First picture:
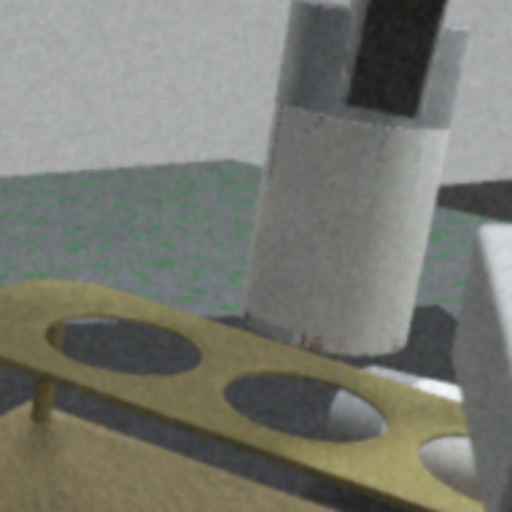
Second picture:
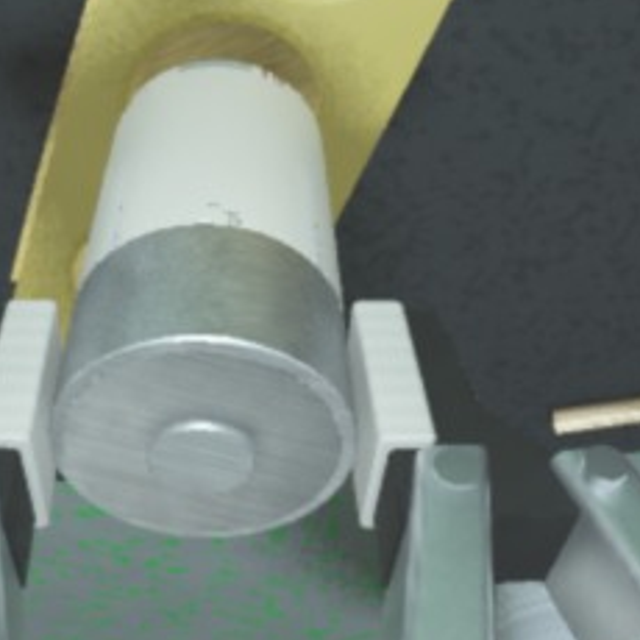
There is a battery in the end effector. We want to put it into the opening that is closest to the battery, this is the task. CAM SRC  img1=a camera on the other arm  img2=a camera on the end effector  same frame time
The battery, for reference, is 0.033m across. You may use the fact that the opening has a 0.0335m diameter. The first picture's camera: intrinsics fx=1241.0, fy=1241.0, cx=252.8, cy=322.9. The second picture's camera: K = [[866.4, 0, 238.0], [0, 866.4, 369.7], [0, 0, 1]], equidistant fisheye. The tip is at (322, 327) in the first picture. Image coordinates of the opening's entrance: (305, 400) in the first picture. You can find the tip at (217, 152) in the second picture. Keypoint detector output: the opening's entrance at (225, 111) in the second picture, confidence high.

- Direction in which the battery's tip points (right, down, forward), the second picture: [0.01, -0.71, 0.71]
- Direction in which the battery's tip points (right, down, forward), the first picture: [-0.16, 0.95, 0.28]
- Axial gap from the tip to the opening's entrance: 15 mm
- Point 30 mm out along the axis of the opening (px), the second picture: (230, 202)
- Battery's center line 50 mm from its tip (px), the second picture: (205, 378)
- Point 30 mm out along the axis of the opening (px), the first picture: (338, 258)
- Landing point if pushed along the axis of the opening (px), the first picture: (306, 397)
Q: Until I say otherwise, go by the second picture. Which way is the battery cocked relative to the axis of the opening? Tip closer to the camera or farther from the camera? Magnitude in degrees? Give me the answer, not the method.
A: Closer, 1.9°
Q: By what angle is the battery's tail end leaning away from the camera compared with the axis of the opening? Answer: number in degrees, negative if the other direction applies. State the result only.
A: 1.9
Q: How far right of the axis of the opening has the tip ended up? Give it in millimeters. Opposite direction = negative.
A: -2
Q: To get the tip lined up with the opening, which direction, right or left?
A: Right
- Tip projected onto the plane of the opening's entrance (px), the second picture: (216, 111)
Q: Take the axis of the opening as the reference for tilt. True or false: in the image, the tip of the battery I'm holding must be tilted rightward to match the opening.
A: False
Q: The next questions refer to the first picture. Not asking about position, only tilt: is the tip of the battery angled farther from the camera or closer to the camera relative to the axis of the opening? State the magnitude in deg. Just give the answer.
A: Closer, 2.5°
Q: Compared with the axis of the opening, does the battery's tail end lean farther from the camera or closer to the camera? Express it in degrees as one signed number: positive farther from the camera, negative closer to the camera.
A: 2.5
